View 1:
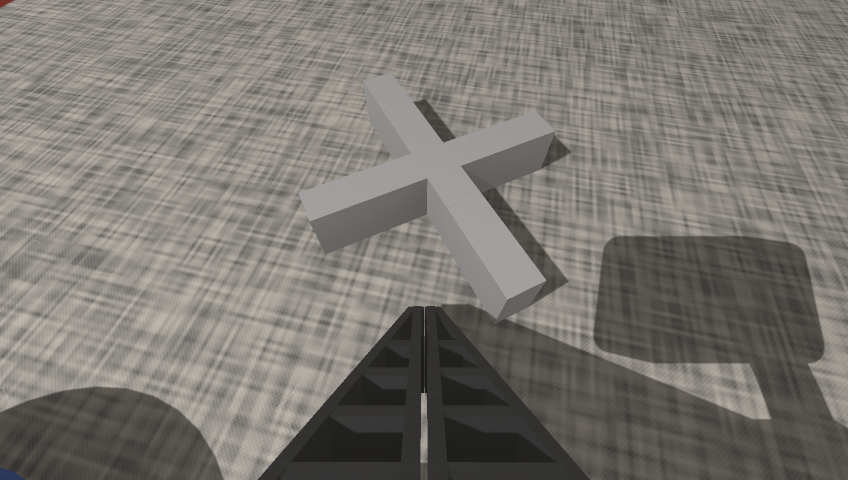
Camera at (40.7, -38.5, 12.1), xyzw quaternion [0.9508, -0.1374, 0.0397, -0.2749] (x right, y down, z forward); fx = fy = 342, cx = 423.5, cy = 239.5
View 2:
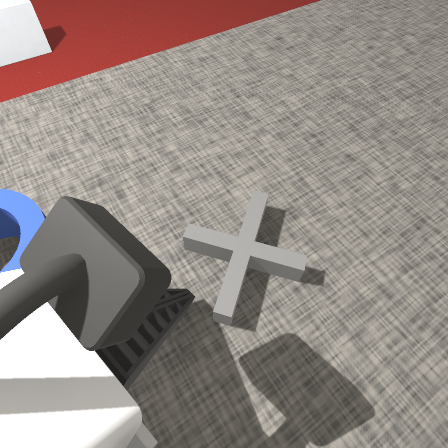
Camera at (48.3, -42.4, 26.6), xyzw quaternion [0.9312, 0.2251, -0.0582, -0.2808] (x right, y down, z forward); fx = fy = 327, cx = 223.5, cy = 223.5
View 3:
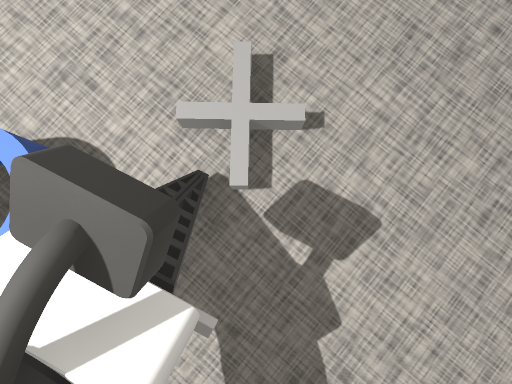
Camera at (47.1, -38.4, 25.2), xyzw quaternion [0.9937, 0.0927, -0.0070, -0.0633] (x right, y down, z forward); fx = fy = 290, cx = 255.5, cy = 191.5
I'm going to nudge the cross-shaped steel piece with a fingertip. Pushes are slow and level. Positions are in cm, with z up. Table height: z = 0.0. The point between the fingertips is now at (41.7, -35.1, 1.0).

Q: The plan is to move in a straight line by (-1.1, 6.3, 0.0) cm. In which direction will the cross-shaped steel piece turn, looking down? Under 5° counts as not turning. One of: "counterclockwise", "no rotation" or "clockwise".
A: clockwise
